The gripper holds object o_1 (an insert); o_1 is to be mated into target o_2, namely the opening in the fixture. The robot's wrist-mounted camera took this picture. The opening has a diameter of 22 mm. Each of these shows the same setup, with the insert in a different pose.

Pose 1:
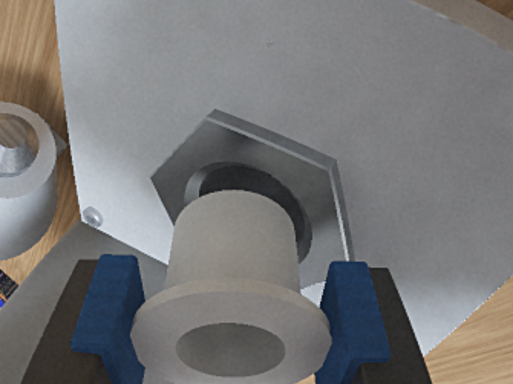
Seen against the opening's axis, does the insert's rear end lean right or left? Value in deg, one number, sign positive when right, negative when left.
22
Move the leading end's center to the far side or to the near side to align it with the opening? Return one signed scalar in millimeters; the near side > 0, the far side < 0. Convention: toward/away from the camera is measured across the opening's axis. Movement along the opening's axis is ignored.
0.0
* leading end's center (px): [234, 237]

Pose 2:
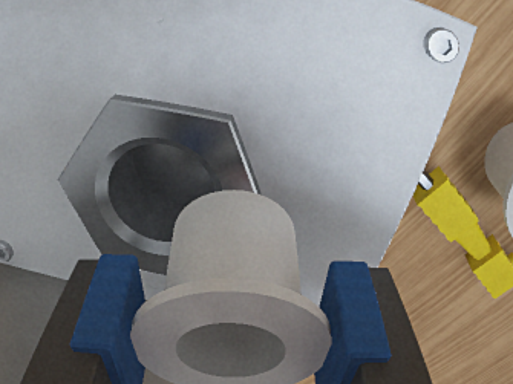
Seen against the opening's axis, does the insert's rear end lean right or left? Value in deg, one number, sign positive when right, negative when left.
9
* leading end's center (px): [234, 237]

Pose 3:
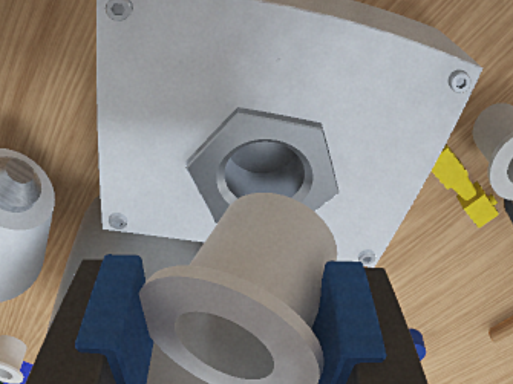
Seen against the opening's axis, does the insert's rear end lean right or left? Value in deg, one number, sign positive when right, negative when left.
-22
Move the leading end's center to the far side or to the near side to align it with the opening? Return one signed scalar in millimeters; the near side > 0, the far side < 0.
-15.3
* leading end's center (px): [278, 242]

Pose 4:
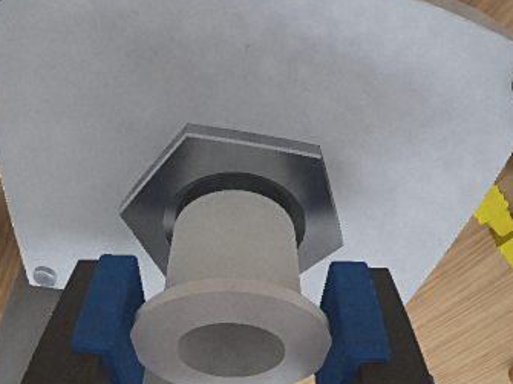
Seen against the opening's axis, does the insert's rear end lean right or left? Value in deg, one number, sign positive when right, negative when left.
0
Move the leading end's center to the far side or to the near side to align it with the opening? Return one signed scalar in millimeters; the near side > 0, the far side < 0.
0.0
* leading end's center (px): [234, 237]

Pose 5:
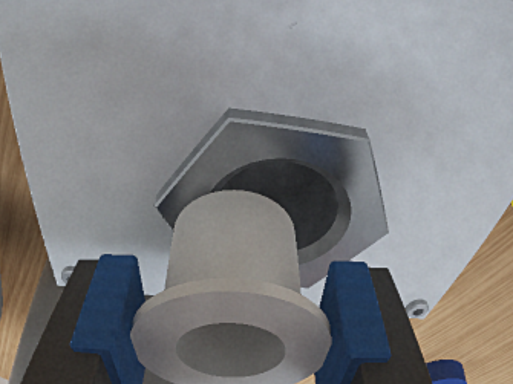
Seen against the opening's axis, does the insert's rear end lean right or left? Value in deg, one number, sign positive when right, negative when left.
0
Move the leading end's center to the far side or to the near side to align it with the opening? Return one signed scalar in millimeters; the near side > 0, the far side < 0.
3.3
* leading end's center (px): [234, 237]

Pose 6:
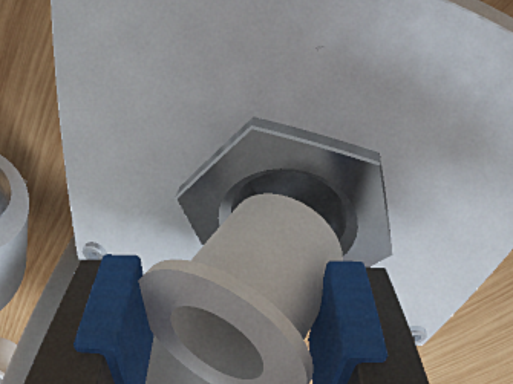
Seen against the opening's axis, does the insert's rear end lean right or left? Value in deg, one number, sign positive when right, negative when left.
-20
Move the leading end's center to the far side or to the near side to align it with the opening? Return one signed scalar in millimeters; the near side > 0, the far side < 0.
0.0
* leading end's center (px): [285, 245]

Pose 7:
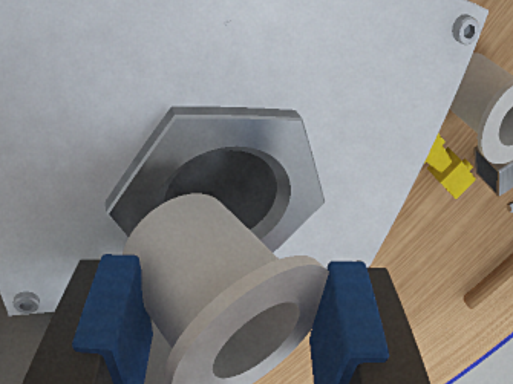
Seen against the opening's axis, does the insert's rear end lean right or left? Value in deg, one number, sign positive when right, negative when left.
19
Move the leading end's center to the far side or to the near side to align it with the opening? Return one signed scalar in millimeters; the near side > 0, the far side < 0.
0.5
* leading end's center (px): [177, 246]

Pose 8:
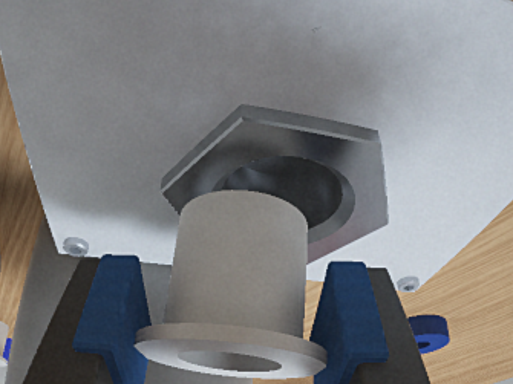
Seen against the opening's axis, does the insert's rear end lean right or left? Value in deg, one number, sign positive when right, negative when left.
-5
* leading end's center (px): [243, 225]
